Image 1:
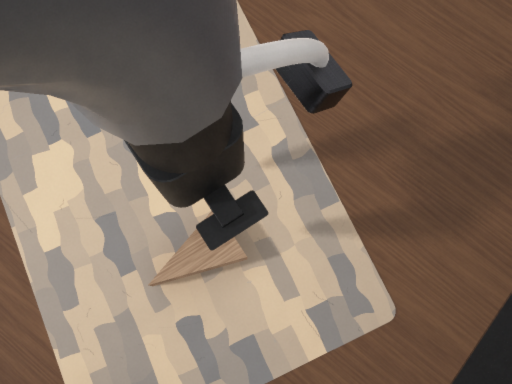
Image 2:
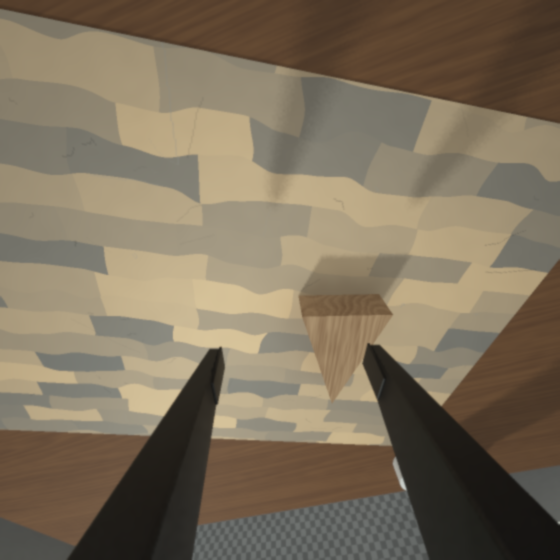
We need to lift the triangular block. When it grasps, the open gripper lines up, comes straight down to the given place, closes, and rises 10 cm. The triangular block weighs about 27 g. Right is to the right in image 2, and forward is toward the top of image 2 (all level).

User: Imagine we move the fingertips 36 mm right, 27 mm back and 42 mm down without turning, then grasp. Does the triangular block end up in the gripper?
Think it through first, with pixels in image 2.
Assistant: Open fingertips: (291, 334) and (388, 332)
Their height above the table: 6 mm
Way in: clear.
The fingers overlap it by 15 mm from their tips.
Width at the pads: 38 mm
Once gripped, the pads press on it about 15° from head-on.
Weight: about 27 g
Center of mass: (337, 338), 1 mm horizontally from the middle of where it's gripped
The pads can hold that.
Answer: Yes

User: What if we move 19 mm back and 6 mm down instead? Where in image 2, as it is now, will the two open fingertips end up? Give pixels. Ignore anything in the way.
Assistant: (229, 373) and (354, 369)

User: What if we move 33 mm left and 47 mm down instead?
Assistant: (182, 299) and (288, 297)

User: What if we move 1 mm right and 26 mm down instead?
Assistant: (232, 320) and (350, 317)

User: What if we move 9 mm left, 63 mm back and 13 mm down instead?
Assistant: (224, 410) and (327, 407)

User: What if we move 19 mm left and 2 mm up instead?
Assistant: (181, 361) and (325, 357)
